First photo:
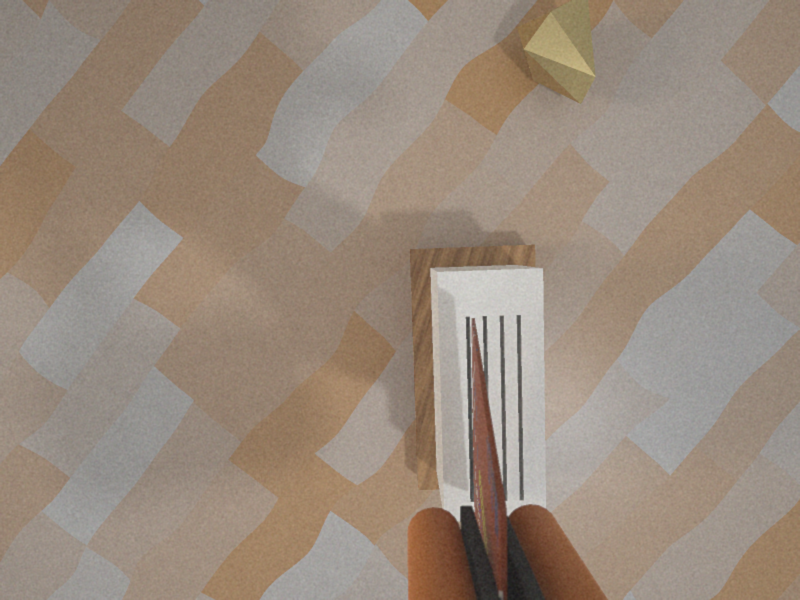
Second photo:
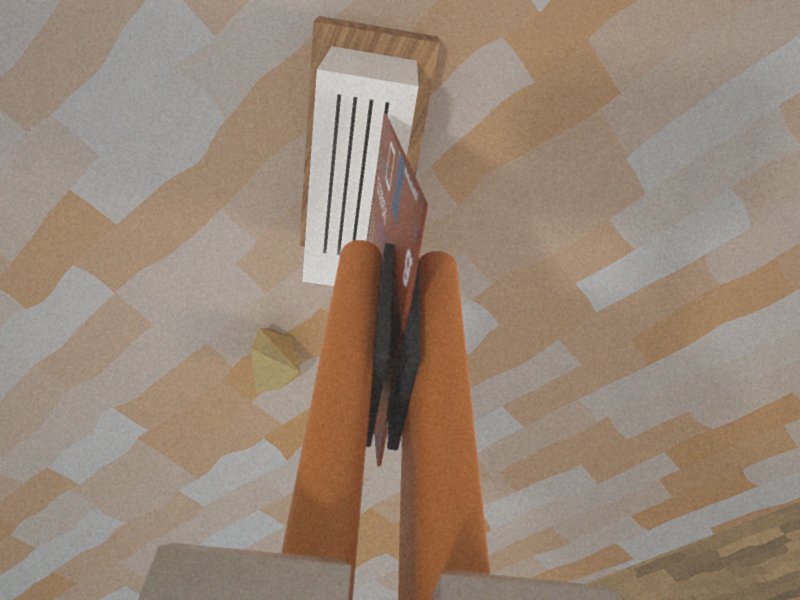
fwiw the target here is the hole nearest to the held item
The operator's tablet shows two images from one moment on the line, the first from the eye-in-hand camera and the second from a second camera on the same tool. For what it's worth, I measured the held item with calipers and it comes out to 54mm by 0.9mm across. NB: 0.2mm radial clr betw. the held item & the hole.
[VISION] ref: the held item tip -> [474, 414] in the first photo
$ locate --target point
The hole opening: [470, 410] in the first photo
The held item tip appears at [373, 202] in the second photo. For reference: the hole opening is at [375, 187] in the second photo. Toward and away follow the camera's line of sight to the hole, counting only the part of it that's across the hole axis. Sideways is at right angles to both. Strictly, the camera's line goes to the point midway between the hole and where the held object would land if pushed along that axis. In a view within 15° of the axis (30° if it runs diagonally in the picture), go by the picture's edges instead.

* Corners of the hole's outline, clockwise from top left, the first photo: [465, 320], [470, 320], [474, 498], [470, 498]
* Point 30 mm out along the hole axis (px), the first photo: [485, 447]
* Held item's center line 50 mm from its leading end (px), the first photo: [485, 527]
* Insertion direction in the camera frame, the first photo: [0.00, -0.09, 1.00]
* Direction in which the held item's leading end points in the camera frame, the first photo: [0.09, -0.21, 0.97]
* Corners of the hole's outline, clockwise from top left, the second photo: [385, 105], [389, 106], [367, 256], [364, 256]
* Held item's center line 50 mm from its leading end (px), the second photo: [384, 268]
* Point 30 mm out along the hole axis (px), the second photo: [370, 229]
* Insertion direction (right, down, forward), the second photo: [0.01, -0.56, 0.83]
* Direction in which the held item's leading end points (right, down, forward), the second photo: [-0.10, -0.46, 0.88]
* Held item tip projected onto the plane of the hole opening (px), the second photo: [374, 191]
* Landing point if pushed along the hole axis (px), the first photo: [470, 405]

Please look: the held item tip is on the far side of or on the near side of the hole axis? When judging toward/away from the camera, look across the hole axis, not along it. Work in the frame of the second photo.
Far side

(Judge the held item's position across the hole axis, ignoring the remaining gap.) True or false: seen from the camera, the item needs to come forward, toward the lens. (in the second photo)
True

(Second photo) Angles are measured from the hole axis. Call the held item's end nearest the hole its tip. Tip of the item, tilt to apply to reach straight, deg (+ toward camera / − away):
7°

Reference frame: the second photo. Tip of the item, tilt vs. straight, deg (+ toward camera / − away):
-7°

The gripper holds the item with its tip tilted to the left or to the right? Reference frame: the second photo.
The tip is tilted to the left.

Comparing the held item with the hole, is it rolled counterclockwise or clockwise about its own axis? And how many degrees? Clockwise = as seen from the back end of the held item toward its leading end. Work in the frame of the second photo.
0°
